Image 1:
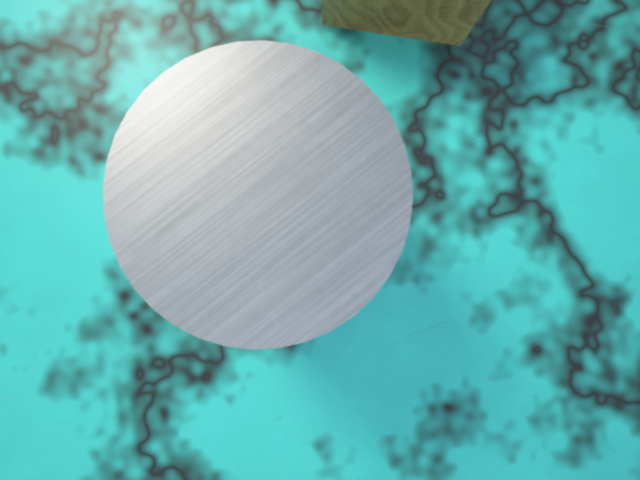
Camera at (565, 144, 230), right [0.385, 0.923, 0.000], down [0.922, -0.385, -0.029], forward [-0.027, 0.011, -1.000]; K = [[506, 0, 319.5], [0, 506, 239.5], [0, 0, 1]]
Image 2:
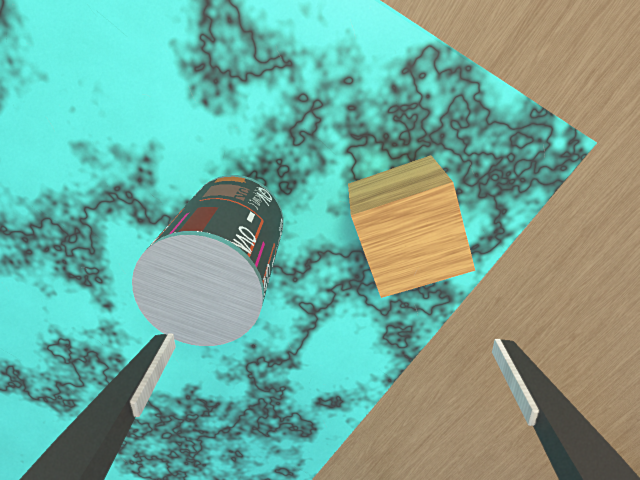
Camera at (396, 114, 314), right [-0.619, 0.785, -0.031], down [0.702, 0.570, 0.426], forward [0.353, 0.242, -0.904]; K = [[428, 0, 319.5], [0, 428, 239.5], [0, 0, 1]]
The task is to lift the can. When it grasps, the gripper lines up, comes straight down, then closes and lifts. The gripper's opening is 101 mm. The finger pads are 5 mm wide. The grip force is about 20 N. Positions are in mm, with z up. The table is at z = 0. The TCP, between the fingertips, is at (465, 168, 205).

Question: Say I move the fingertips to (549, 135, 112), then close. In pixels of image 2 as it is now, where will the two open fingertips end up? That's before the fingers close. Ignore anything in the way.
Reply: (104, 297) and (282, 299)

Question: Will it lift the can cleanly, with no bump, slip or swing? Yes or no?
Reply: No
